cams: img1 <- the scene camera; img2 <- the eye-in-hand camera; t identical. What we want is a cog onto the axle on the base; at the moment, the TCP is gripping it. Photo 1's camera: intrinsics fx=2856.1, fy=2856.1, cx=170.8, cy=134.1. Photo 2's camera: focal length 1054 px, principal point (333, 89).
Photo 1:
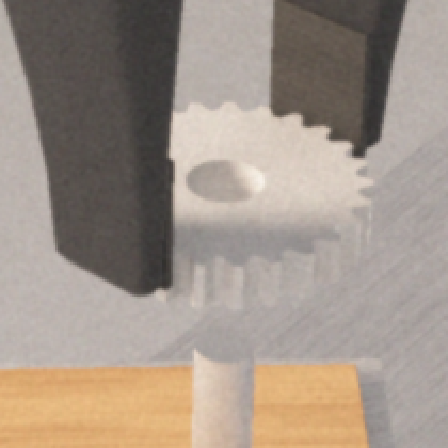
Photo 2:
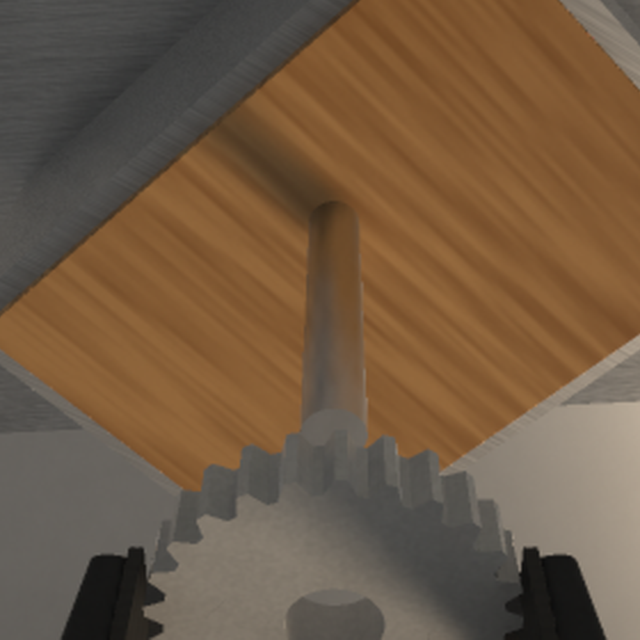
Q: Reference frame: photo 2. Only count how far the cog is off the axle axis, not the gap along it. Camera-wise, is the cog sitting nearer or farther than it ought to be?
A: farther

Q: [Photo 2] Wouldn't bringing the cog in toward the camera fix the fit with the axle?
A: Yes

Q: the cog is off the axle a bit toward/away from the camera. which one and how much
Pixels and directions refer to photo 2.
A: away, 0.9 mm
